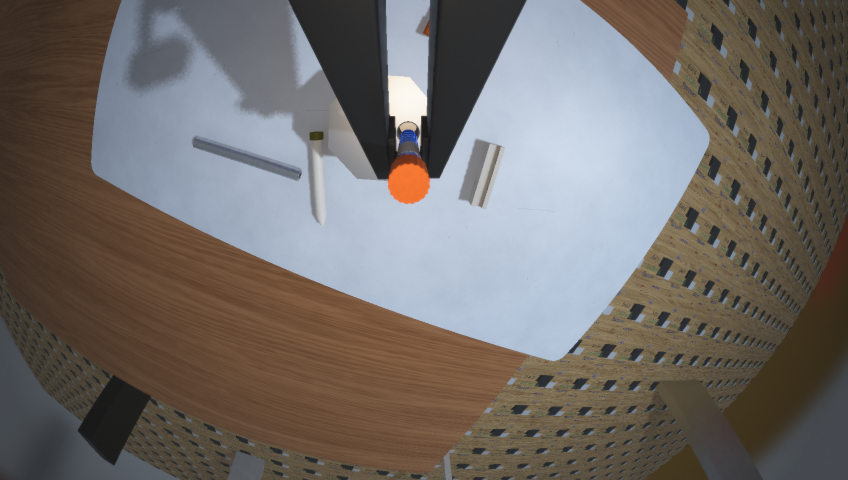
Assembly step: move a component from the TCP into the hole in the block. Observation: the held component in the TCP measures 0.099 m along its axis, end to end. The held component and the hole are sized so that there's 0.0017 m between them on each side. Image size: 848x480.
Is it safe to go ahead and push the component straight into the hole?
Yes. It's lined up and straight, so slide it straight in.
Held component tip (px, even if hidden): [408, 137]
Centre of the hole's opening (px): [408, 132]
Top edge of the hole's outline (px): [408, 122]
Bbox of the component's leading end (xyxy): [401, 129, 415, 144]
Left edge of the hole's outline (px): [397, 132]
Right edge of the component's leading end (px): [415, 136]
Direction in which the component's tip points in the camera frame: [-0.04, -0.45, 0.89]

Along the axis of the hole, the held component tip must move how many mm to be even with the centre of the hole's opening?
Unclear from nearly end-on: about 2 to 23 mm. A look from the side would help.
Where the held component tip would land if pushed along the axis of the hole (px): [408, 134]
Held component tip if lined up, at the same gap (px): [408, 135]
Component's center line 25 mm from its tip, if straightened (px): [408, 143]
